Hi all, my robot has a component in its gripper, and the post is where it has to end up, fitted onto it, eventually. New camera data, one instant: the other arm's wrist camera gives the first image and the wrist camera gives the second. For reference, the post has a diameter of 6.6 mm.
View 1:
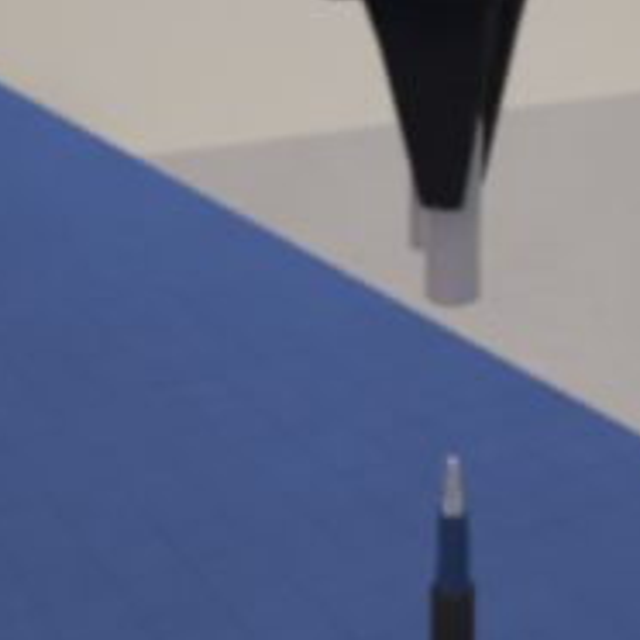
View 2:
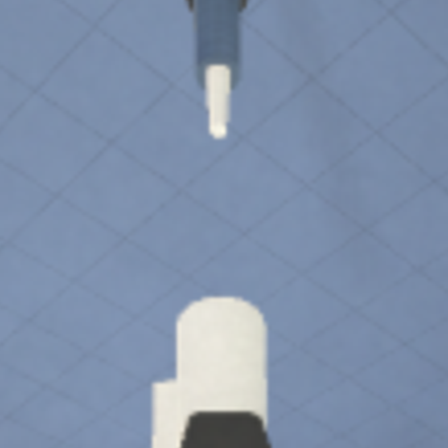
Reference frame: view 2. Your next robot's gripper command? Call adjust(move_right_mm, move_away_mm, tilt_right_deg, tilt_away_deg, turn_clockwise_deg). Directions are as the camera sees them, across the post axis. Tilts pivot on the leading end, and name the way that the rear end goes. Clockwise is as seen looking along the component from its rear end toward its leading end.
adjust(0.0, 0.0, 0, 0, 0)
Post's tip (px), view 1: (452, 460)
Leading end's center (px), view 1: (452, 297)
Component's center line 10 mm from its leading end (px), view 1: (452, 242)
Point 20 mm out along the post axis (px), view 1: (452, 360)
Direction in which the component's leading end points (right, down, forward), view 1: [-0.01, 0.92, 0.40]
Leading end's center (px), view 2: (220, 324)
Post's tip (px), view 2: (218, 131)
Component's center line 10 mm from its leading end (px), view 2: (221, 395)
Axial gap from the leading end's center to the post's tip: 32.1 mm
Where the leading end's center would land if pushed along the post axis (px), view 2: (218, 131)
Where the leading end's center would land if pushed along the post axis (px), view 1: (452, 460)
